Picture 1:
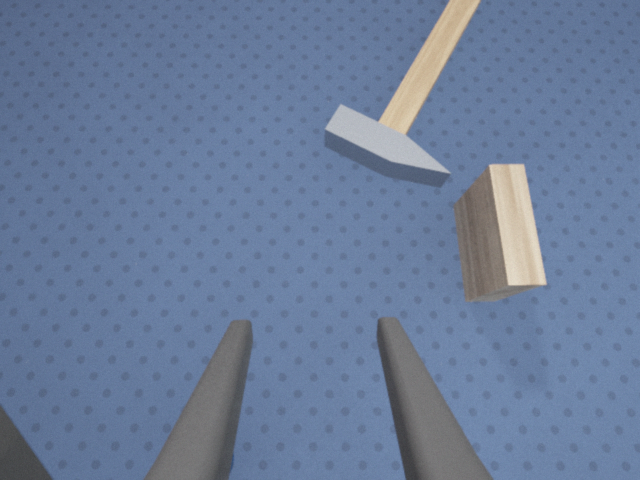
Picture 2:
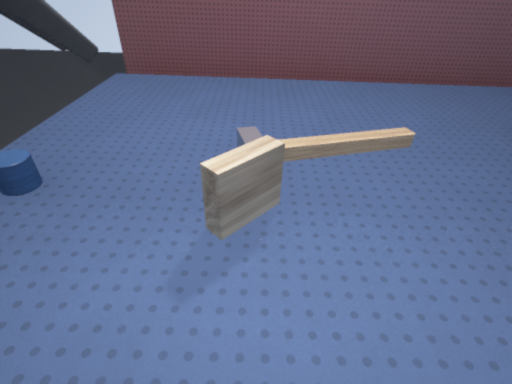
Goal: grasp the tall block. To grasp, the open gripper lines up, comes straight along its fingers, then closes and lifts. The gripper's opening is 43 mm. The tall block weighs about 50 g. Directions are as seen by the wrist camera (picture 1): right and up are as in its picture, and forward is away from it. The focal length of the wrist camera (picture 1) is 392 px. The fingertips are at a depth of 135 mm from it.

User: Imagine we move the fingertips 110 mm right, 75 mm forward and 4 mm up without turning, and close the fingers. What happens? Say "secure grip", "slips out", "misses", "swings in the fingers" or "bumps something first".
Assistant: secure grip
